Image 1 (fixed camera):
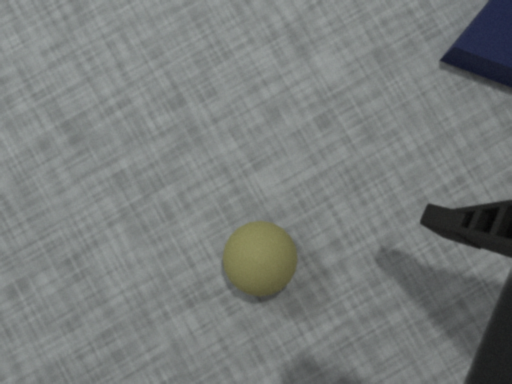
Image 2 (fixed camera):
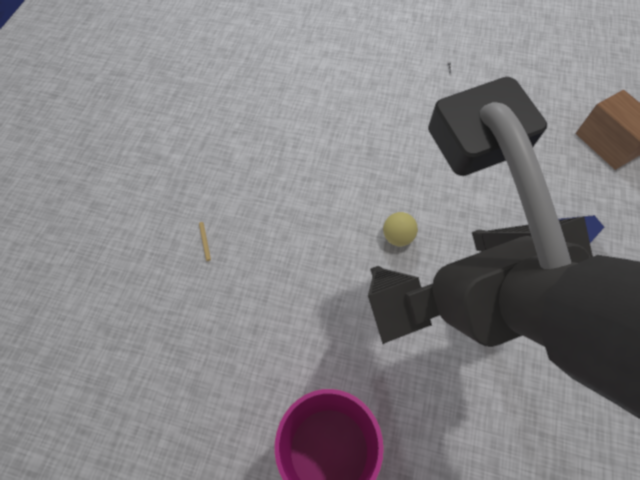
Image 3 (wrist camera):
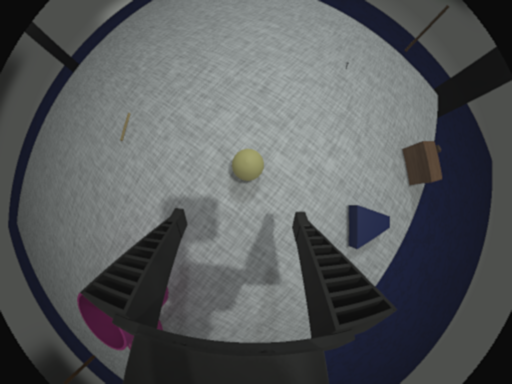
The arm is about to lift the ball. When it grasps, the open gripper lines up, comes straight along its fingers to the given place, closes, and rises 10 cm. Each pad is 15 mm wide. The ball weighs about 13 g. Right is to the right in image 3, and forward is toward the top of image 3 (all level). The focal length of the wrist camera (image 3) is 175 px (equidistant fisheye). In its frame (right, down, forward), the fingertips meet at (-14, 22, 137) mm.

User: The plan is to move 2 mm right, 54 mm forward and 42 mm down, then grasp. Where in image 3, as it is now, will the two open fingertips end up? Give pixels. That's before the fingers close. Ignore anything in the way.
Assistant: (203, 163) and (285, 165)

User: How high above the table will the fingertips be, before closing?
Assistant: 20 mm

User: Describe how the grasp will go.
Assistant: It's held firmly, and lifts cleanly.

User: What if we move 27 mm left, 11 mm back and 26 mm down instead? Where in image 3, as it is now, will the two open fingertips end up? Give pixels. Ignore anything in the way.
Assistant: (171, 225) and (258, 229)

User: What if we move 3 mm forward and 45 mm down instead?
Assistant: (201, 210) and (283, 212)

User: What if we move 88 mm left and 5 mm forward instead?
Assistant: (111, 207) and (185, 213)

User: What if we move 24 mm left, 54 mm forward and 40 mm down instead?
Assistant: (180, 163) and (261, 164)

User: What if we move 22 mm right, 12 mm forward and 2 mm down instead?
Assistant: (212, 203) and (317, 205)

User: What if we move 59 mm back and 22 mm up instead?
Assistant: (181, 293) and (297, 298)

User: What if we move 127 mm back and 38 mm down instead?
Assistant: (206, 317) and (280, 319)
